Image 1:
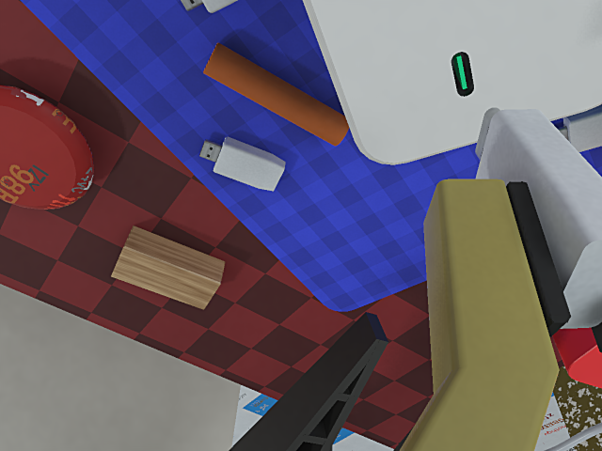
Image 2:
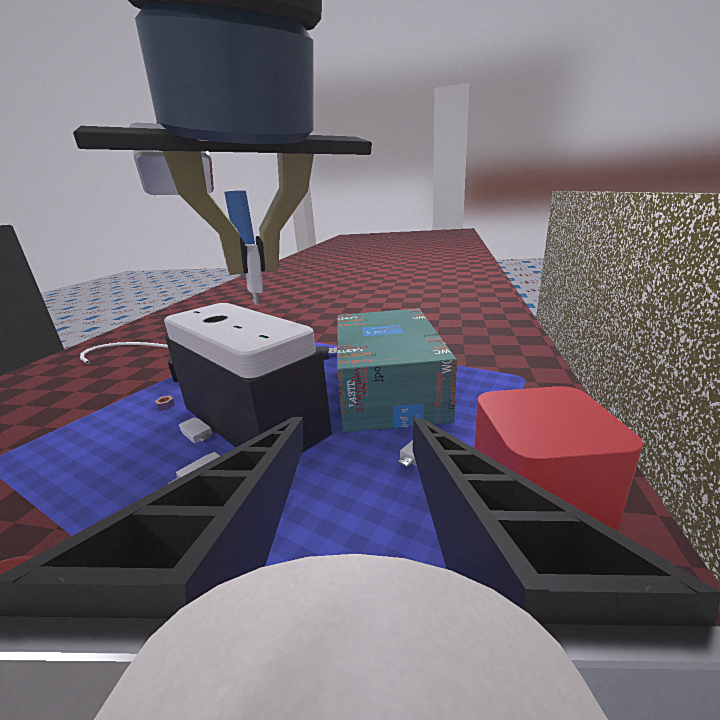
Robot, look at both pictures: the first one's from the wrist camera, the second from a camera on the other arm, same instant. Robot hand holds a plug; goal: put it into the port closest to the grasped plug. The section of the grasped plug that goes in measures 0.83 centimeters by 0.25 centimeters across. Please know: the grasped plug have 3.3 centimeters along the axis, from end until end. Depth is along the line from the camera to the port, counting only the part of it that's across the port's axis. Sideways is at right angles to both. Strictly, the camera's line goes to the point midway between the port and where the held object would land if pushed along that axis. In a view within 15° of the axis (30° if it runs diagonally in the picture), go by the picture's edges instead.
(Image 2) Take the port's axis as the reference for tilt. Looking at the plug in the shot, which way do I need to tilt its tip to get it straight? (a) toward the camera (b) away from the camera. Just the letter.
b
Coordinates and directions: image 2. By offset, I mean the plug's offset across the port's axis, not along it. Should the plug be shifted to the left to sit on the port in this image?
No
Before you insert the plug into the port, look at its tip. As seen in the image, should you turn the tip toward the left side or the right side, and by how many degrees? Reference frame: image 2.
The right side, 4 degrees
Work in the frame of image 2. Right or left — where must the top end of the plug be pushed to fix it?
It must be pushed to the left.
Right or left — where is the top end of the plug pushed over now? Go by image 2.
It is pushed over to the right.
